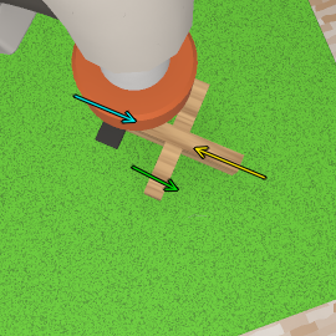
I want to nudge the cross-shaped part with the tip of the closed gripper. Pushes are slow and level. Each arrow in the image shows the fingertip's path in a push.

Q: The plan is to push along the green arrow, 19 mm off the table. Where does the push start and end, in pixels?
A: From [132, 167] to [176, 189]

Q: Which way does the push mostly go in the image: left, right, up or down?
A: right

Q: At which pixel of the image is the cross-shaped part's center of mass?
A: [176, 139]

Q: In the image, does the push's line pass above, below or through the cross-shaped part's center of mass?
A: Below it

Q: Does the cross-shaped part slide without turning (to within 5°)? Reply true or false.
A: false
